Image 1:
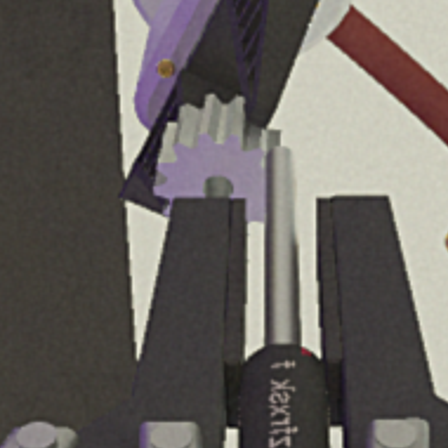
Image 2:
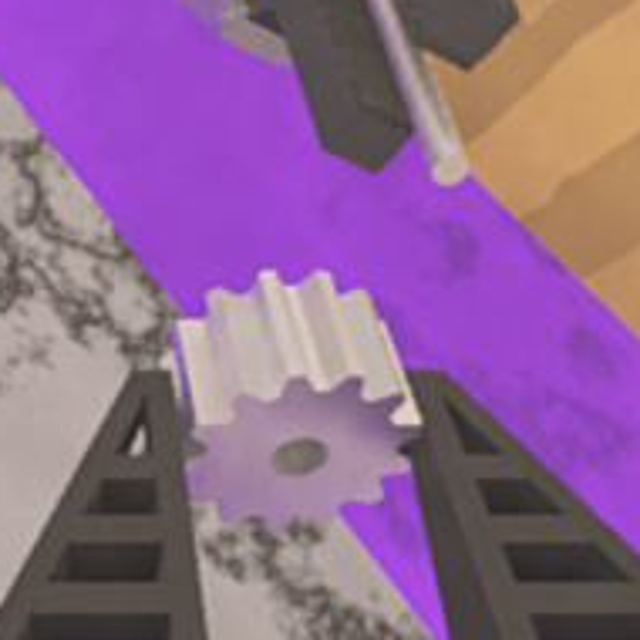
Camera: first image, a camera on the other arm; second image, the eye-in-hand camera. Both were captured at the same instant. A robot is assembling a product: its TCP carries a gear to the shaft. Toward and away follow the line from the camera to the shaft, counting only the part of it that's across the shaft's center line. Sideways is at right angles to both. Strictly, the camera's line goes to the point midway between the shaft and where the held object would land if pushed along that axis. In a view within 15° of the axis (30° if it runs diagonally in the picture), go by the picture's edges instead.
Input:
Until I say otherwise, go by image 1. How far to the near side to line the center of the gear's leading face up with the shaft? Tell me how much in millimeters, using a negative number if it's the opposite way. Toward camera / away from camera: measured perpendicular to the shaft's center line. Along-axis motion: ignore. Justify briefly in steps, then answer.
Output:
Image 1: leading end at (217,188), shaft at (280,159)
Image 2: leading end at (271,353), shaft at (451,170)
Let g be the gap along the axis, d the offset away from image 1's camera, and s the offset to the right in image 1
s ≈ -11.2 mm
In image 1 it looks -5.8 mm out along the axis: 0.5 g - 0.87 d - 0.05 s = -5.8
In image 2 it looks -25.6 mm across the axis (right is positive): -0.58 d + 0.81 s = -25.6
Solving: g = 36.9 mm, d = 28.5 mm
Answer: 28.5
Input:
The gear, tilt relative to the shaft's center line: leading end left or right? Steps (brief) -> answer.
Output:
Leading end at (217,188)
10 mm back along its center line: (221,162)
If it were straight, that would be at (219,164)
The difference has a component of 2.1 px right
At about 4.76 px/mm, that's 2.1 / 4.76 = 0.4 mm
Its rear end leans asin(0.4 / 10) = 2° that way, so its leading end points left
Answer: Left
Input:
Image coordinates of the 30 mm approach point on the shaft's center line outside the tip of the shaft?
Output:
(279,79)
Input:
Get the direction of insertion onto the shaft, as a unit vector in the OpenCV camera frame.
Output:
[-0.01, 0.52, -0.86]
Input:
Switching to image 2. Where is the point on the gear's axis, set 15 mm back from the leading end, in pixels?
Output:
(297,451)
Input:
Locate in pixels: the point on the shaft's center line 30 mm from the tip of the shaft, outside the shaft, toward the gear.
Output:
(510,321)
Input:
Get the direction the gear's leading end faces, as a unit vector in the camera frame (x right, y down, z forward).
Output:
[-0.05, -0.72, 0.69]
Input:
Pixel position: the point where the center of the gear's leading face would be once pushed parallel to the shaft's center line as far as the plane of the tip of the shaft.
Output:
(234,161)
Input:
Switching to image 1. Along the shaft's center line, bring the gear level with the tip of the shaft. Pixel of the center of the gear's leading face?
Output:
(210,295)
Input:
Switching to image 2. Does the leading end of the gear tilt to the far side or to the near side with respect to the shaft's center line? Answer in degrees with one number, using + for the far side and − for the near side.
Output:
0
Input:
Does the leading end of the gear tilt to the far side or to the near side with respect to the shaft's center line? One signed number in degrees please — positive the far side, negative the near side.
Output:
0
